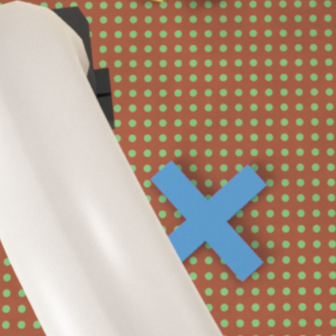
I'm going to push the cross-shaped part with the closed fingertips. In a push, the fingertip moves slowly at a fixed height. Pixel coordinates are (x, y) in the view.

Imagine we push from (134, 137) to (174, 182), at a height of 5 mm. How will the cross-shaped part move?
It slides along with almost no turn.
